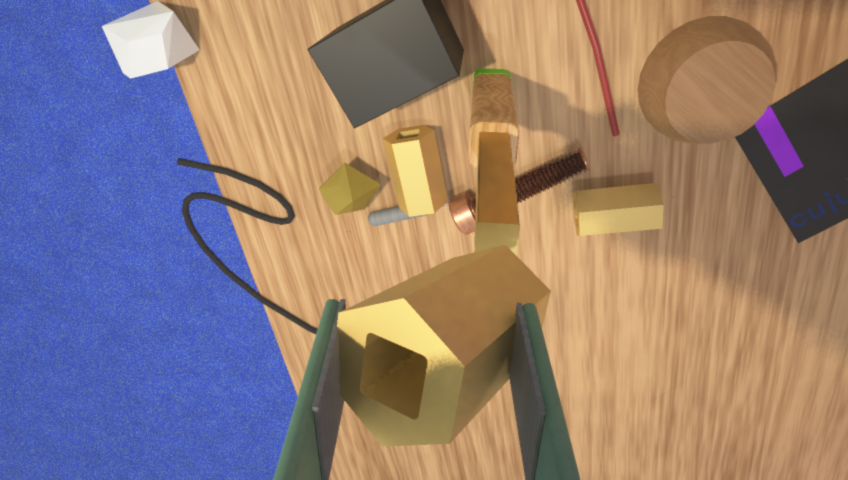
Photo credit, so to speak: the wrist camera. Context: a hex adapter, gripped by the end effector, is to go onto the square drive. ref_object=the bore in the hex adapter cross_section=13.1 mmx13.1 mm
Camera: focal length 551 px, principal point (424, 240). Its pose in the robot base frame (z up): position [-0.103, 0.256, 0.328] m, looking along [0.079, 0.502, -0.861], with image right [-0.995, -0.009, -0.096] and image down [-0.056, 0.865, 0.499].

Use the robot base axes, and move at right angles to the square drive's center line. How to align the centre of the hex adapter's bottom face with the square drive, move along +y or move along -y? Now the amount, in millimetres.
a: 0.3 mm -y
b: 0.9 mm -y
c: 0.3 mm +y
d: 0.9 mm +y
b
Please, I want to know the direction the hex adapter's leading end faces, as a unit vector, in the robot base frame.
[-0.42, 0.25, -0.87]
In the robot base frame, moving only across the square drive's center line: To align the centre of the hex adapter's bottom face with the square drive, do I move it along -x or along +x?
-x
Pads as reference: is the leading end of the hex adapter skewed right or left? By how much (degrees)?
29.2° right
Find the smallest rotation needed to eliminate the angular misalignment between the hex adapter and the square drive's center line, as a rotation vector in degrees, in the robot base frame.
[-15, -25, 0]
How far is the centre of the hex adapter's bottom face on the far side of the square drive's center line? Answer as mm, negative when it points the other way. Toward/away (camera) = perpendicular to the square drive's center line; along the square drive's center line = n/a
+0.8
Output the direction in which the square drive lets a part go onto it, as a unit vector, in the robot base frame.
[0.00, 0.00, -1.00]
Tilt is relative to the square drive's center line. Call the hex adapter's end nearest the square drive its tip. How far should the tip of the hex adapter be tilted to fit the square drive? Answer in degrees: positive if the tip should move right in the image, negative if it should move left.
-23.4°
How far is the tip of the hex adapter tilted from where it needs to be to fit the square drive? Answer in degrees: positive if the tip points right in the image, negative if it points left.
+23.4°
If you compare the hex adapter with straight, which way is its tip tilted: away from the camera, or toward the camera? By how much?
Away from the camera, 18.4 degrees
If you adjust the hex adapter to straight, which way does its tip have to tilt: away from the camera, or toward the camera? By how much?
Toward the camera, 18.4 degrees
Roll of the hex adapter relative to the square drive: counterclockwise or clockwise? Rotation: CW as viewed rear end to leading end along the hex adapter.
Clockwise
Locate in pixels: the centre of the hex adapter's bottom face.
(494, 301)
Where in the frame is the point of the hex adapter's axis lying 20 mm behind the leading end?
(458, 327)
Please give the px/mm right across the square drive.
3.4
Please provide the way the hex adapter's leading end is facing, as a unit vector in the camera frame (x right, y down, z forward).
[0.50, -0.19, 0.84]
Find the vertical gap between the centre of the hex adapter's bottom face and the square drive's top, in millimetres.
28.4
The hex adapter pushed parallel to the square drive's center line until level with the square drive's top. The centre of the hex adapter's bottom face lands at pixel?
(492, 244)
